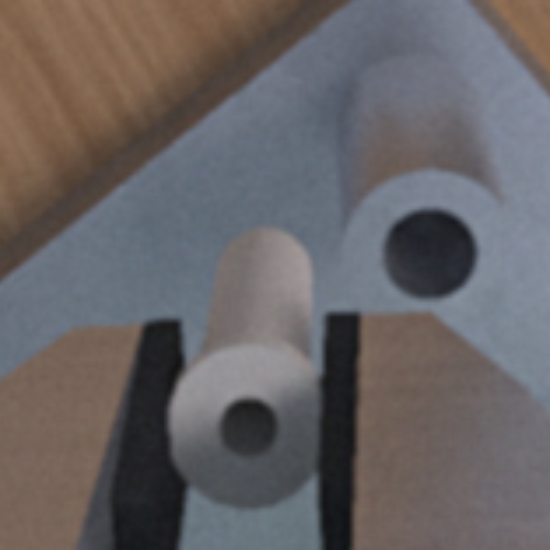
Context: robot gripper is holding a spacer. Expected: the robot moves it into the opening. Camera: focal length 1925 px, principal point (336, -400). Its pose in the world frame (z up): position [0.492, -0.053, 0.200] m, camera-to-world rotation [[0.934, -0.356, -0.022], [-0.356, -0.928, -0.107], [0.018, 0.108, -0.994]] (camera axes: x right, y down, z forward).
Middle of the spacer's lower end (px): (264, 276)
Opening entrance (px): (429, 254)
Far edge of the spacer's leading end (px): (266, 324)
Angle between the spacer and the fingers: 14°
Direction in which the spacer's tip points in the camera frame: [-0.01, 0.04, 1.00]

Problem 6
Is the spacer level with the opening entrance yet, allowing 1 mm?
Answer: No
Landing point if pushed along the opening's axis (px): (268, 179)

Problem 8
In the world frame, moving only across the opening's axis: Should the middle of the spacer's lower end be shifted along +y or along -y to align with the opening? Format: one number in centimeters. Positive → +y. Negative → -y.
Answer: -1.13

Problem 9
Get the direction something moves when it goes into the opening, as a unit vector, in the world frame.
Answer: [0.00, 0.00, -1.00]

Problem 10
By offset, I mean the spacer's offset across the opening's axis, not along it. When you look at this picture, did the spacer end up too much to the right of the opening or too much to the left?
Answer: left

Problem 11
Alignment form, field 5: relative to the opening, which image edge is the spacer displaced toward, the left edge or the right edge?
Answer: Left edge

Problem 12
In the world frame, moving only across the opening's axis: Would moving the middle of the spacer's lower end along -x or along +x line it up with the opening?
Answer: +x

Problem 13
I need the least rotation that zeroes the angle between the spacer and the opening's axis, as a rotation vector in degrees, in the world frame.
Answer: [8, -2, 0]

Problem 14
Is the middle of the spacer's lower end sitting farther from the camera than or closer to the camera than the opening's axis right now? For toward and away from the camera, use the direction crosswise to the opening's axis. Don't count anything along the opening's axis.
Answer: Closer

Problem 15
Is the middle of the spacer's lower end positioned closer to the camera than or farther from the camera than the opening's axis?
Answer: Closer

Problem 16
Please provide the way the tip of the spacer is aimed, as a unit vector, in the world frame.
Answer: [-0.04, -0.14, -0.99]

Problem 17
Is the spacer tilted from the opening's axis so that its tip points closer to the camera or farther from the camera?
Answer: Farther
